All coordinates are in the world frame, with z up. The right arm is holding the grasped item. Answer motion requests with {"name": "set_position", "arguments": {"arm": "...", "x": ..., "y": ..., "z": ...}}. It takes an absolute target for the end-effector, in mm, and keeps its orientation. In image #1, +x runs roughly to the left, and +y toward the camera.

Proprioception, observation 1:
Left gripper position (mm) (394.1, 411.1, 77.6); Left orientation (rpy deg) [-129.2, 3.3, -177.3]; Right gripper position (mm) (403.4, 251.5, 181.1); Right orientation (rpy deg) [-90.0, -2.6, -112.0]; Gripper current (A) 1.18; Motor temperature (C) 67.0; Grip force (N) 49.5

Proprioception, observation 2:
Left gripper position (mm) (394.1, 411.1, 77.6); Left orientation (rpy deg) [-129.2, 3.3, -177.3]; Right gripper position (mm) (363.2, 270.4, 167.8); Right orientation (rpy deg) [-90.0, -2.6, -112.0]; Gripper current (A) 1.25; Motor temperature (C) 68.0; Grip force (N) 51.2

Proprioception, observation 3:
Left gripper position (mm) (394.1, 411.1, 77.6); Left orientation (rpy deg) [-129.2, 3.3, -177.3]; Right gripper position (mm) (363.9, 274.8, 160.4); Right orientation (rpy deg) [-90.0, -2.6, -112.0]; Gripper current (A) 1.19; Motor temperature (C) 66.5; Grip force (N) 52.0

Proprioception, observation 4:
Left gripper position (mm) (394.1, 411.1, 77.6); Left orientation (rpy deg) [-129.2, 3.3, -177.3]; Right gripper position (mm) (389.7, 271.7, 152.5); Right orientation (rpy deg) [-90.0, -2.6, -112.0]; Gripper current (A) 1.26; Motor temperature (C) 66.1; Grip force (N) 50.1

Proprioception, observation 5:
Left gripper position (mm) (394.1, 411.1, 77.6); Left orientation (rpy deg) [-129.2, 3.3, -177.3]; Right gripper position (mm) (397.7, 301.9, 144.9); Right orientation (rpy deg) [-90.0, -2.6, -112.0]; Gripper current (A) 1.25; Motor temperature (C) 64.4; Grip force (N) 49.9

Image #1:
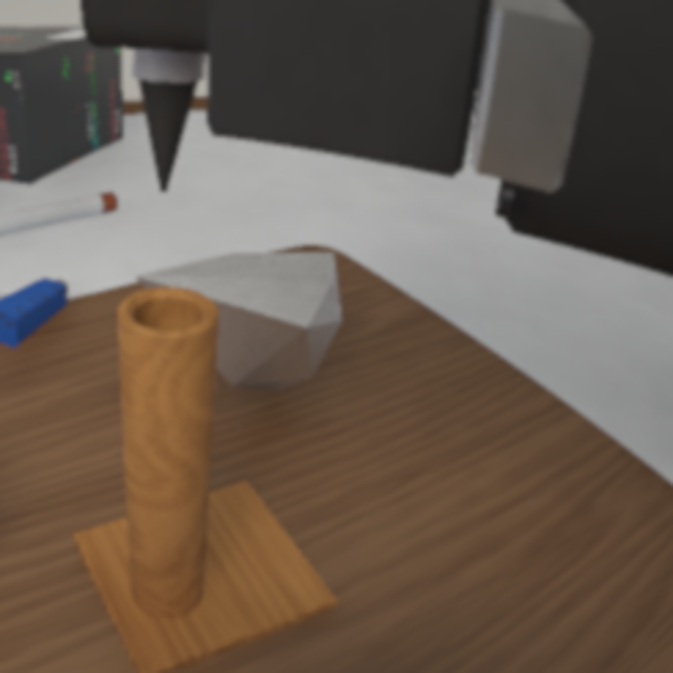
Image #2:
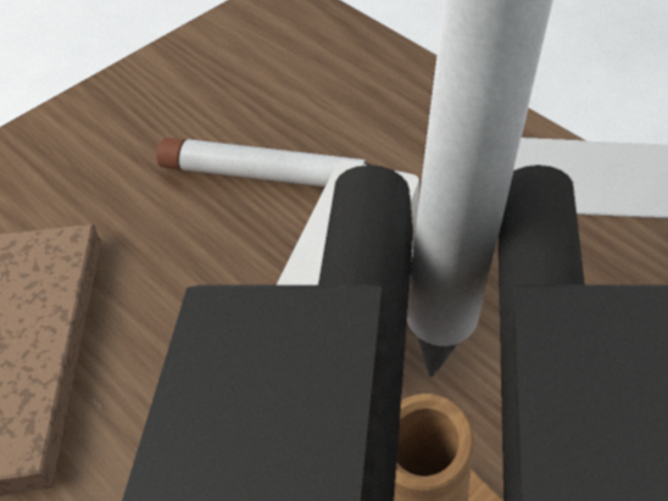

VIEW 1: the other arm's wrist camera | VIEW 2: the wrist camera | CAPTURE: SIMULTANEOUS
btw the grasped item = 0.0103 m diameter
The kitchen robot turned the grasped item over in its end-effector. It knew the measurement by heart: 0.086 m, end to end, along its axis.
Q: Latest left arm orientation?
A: [-129.2, 3.3, -177.3]

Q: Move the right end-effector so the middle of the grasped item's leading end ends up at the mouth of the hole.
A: {"name": "set_position", "arguments": {"arm": "right", "x": 396.8, "y": 303.1, "z": 125.2}}

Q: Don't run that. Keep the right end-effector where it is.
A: {"name": "set_position", "arguments": {"arm": "right", "x": 397.7, "y": 301.9, "z": 144.9}}

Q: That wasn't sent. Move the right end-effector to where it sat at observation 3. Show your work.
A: Now at (397.7, 301.9, 144.9)
Move by (-33.8, -27.1, 15.5)
x: 397.7 - 33.8 = 363.9
y: 301.9 - 27.1 = 274.8
z: 144.9 + 15.5 = 160.4
Answer: {"name": "set_position", "arguments": {"arm": "right", "x": 363.9, "y": 274.8, "z": 160.4}}
